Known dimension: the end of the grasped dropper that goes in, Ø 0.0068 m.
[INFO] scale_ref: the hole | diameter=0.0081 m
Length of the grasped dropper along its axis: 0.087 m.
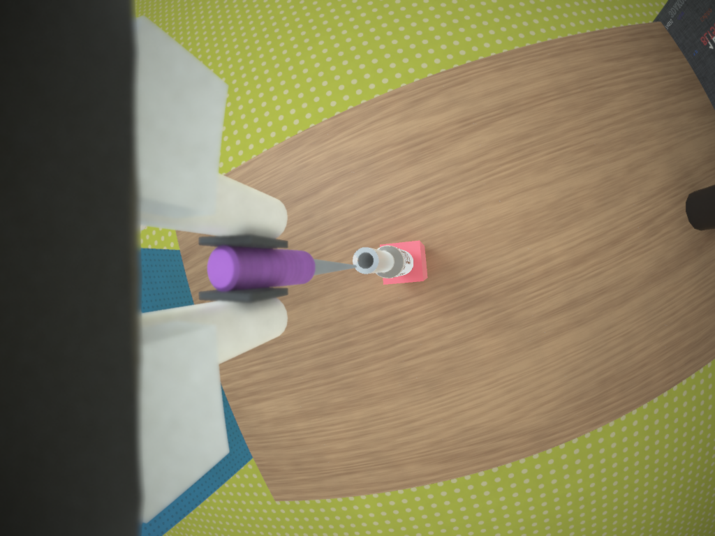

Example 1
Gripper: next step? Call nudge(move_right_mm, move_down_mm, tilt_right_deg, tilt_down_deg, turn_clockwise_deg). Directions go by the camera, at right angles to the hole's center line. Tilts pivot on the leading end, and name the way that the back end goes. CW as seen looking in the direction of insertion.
nudge(3.2, -2.9, 7, 0, 0)
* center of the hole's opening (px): (365, 260)
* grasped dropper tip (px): (355, 266)
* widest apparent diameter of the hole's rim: 17 px
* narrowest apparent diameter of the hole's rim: 16 px
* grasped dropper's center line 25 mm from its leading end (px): (331, 266)
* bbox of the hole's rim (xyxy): [357, 252, 373, 268]
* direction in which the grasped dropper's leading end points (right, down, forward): [0.37, 0.00, 0.93]
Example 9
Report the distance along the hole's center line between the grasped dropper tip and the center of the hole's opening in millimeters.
Hard to tell when looking along the axis: about 5 to 22 mm. A look from the side would help.
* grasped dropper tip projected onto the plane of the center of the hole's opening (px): (359, 266)
